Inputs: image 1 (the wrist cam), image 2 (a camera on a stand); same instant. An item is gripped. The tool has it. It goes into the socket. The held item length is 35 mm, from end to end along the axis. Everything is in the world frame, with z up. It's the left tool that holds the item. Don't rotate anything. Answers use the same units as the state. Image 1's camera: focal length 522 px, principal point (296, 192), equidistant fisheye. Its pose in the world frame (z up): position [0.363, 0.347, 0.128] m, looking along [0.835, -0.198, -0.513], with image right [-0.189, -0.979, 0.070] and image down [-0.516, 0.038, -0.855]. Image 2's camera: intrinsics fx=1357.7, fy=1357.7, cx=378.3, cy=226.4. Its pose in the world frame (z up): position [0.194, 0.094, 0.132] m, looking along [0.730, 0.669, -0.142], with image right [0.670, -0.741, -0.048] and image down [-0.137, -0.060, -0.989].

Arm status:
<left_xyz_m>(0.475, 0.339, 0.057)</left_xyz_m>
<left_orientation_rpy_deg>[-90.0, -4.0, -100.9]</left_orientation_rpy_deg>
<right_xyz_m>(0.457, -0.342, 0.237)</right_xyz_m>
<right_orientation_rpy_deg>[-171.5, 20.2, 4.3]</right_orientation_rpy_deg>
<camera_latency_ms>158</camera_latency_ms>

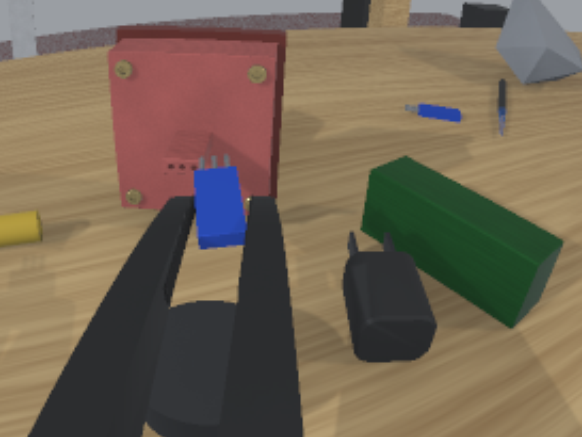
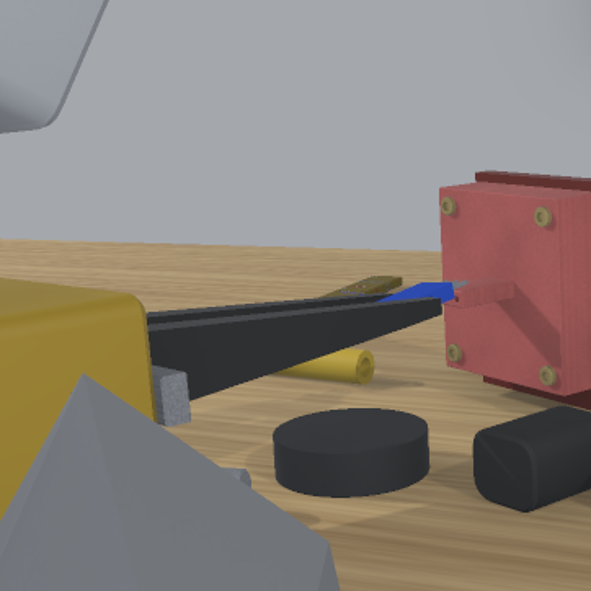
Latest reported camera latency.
158 ms
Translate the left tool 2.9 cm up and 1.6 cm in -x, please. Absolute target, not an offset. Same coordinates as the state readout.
(0.459, 0.339, 0.086)
